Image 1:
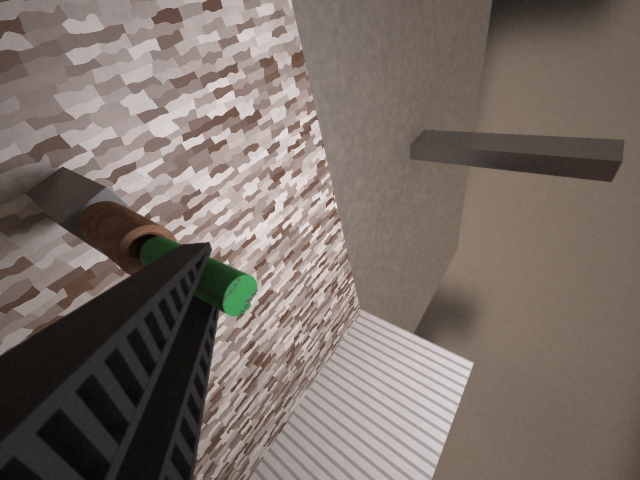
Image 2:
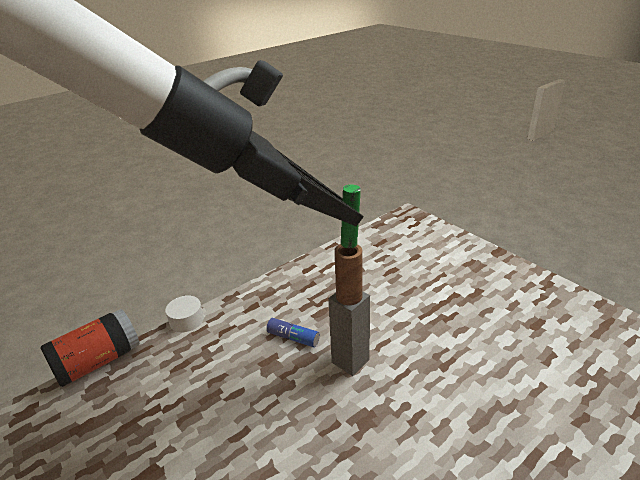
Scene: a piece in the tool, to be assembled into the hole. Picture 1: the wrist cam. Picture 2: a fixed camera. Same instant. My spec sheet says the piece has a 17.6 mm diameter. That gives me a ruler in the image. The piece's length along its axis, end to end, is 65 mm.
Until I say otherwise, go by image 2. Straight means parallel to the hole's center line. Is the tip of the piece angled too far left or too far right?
Too far left

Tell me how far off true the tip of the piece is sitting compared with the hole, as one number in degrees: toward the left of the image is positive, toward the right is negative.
3°

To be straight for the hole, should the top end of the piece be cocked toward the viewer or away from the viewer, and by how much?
Toward the viewer, 2°

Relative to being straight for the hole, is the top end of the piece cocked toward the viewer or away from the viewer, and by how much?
Away from the viewer, 2°

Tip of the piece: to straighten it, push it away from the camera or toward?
Away

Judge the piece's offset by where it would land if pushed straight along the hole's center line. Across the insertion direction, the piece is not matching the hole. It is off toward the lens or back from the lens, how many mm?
Back from the lens, 1.6 mm.

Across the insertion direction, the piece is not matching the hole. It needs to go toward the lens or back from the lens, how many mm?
Toward the lens, 1.6 mm.

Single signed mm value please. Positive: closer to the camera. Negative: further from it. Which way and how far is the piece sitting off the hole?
-1.6

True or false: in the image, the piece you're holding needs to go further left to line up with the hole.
True

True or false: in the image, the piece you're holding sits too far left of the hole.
False

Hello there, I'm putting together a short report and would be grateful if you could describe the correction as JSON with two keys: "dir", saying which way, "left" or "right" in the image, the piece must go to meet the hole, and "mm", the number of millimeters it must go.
{"dir": "left", "mm": 0.8}
